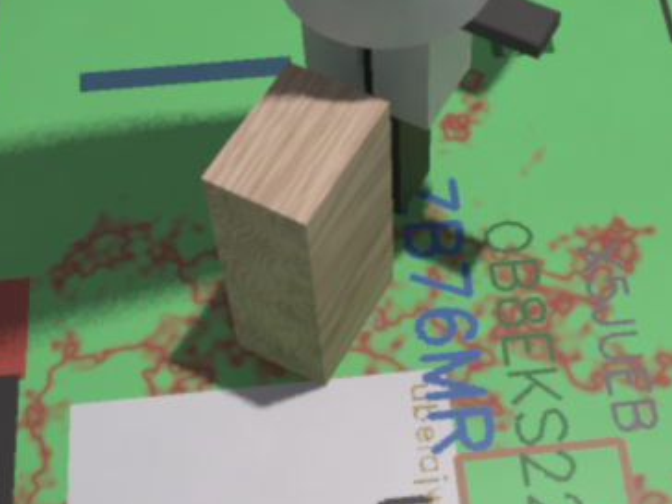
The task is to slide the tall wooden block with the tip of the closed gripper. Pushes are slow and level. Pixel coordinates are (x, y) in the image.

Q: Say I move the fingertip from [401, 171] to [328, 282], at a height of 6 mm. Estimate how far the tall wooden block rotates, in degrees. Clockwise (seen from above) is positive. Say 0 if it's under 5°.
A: 0

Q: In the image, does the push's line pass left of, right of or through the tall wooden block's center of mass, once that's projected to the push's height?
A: Through it

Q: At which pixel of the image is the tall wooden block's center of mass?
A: [308, 233]

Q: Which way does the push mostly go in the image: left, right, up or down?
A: down
